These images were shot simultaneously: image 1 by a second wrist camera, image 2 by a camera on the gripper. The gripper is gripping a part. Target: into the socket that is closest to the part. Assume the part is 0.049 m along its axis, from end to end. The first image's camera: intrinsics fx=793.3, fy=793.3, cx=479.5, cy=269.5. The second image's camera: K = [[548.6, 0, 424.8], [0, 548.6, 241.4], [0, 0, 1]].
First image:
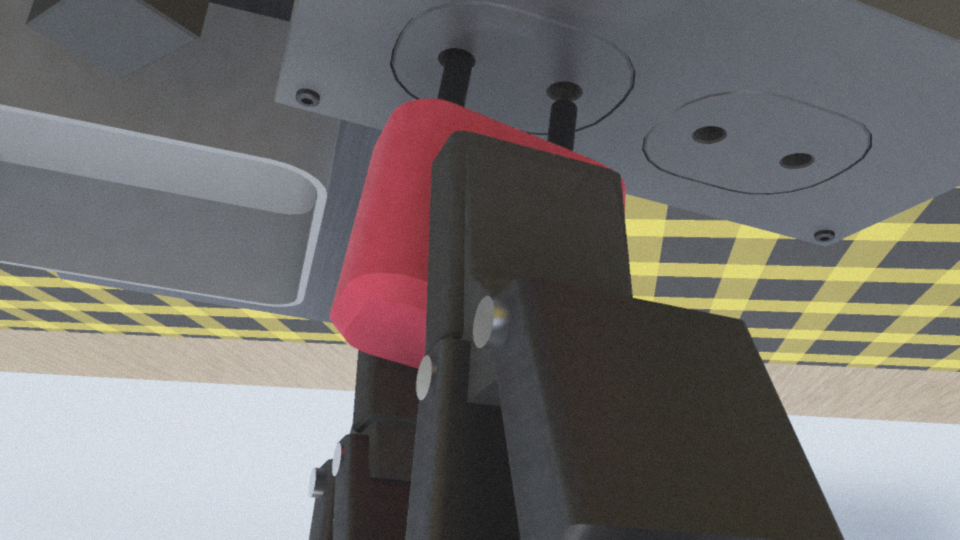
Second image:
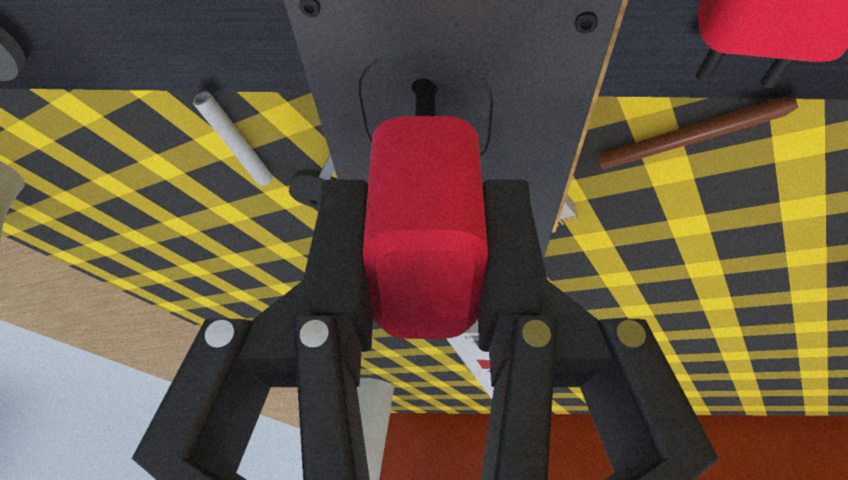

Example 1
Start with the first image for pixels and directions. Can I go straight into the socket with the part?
Not yet. Swing the part's back end 3 degrees to the right and 10 degrees further from the camera, pivoting on its leading end. Then slide it straight in.
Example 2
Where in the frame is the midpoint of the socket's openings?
(511, 76)
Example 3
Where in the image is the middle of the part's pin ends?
(512, 84)
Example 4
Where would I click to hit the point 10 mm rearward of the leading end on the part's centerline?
(505, 131)
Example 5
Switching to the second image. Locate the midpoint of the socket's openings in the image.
(426, 117)
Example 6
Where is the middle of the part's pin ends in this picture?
(425, 123)
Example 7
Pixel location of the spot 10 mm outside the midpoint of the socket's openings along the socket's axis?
(420, 150)
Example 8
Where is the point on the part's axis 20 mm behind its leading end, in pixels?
(425, 185)
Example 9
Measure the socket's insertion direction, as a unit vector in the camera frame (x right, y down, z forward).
[0.14, -0.86, 0.49]
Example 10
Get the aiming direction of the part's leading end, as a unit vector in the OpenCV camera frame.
[0.00, -0.81, 0.59]
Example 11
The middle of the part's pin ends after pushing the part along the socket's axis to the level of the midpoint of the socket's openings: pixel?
(426, 118)
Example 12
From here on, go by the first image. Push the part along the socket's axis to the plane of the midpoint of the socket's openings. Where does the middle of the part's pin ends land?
(513, 76)
